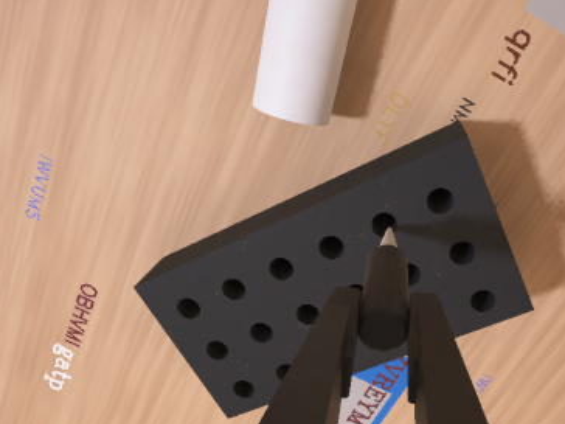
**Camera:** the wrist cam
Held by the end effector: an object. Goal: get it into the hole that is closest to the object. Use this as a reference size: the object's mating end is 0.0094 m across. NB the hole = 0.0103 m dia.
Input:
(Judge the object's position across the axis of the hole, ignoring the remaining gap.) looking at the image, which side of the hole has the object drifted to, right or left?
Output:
right
